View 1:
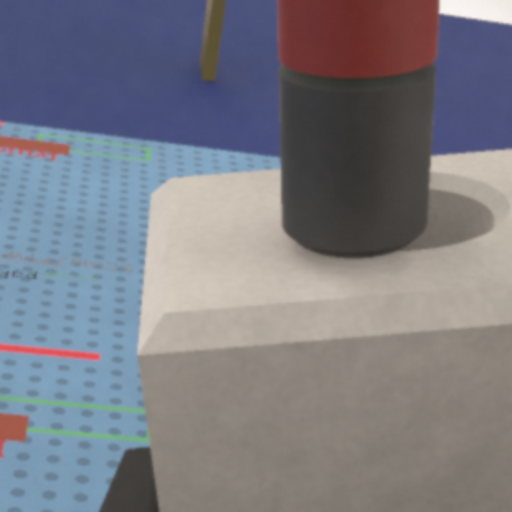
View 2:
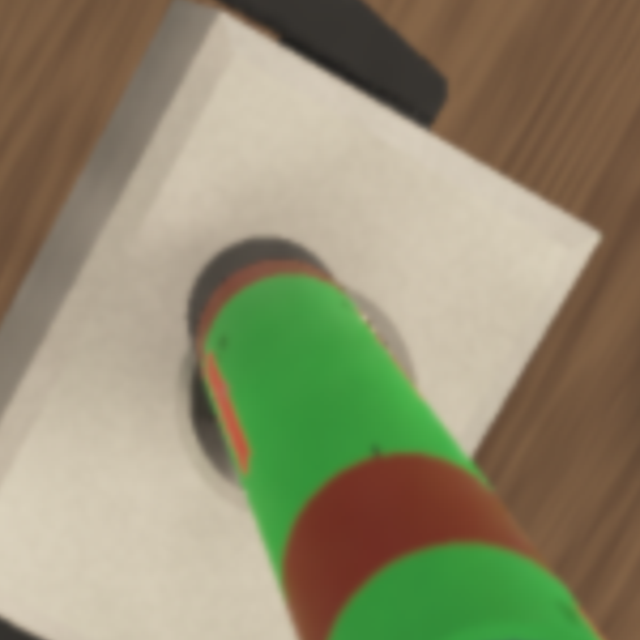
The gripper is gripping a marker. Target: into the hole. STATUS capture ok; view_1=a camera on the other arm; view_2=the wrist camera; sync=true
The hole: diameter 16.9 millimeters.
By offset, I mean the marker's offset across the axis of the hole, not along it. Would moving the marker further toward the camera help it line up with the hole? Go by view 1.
No
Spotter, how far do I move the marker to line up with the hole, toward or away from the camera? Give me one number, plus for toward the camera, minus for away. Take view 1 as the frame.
-6.4 mm
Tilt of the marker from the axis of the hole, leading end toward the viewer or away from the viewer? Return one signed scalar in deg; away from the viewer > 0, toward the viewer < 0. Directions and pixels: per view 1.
1
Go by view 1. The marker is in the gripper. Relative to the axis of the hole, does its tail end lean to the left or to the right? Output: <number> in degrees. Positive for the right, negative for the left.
2
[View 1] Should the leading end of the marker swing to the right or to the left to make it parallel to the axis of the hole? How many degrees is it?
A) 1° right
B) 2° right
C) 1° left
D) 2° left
B
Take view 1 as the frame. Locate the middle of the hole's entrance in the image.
[398, 207]
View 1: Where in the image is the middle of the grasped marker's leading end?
[353, 233]
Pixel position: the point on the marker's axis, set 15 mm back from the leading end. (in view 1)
[357, 48]
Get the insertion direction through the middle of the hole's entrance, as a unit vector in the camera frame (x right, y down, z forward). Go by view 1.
[0.07, 0.83, 0.56]
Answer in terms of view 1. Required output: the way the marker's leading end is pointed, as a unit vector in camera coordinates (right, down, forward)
[0.03, 0.82, 0.58]
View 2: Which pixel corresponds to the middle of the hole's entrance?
[296, 400]
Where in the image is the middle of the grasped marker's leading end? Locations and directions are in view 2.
[262, 313]
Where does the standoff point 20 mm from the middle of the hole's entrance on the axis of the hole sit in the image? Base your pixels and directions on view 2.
[331, 444]
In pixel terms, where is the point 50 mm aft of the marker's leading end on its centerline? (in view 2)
[327, 433]
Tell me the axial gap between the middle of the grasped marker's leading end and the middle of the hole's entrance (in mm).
0.4 mm
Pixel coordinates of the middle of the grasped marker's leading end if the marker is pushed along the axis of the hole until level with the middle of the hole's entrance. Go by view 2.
[262, 312]
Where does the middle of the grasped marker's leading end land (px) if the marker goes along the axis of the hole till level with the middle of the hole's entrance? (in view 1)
[353, 237]
